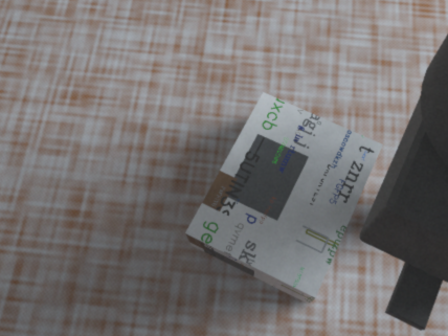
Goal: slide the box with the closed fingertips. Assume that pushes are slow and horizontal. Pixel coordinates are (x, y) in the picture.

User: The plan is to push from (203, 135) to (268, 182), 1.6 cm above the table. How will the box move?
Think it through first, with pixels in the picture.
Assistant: In the picture, it goes mostly right.
The center of mass is at (285, 195).
The push's line passes through the center of mass.
Pushing right, through the center of mass, slides it with almost no turn.
Answer: It slides along with almost no turn.
